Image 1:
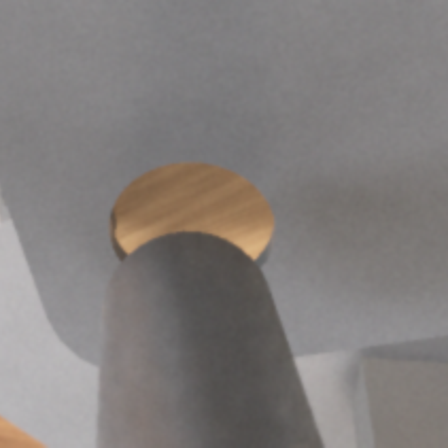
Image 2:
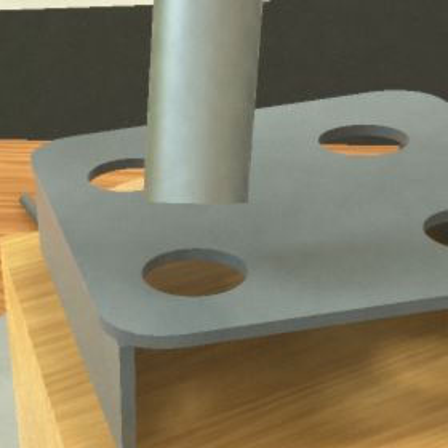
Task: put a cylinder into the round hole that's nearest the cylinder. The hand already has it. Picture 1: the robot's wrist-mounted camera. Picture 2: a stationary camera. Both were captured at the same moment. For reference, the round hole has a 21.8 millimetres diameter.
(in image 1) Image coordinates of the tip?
(187, 315)
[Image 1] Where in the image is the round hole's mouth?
(191, 231)
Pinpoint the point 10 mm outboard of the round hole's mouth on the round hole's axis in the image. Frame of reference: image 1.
(190, 283)
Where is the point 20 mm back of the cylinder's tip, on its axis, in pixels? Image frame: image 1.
(198, 388)
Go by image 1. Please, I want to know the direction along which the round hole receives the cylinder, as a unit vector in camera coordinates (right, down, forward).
[0.05, -0.43, 0.90]
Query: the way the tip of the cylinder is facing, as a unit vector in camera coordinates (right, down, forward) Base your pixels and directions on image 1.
[-0.02, -0.07, 1.00]
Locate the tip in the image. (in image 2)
(194, 201)
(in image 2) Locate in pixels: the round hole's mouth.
(194, 271)
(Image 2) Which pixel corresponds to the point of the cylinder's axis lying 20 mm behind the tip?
(201, 98)
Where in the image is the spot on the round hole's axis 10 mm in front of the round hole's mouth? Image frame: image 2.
(195, 227)
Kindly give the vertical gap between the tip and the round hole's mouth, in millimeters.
15.8 mm
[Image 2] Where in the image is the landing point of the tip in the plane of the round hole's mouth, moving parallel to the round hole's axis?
(193, 271)
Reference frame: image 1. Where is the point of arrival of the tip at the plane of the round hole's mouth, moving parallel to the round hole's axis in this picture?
(190, 230)
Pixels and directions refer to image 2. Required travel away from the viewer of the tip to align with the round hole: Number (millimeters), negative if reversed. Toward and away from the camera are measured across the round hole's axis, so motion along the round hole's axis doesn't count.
-0.1
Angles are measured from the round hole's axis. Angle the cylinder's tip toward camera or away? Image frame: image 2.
away
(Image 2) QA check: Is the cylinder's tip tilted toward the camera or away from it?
The tip is tilted 22° toward the camera.
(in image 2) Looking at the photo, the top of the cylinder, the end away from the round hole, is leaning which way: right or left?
right
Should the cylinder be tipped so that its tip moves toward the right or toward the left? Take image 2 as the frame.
Its tip should move toward the right.
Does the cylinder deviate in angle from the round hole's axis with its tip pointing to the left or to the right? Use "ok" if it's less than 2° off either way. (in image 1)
Left
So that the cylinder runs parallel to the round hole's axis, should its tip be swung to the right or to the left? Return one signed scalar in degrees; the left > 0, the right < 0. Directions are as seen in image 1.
-4
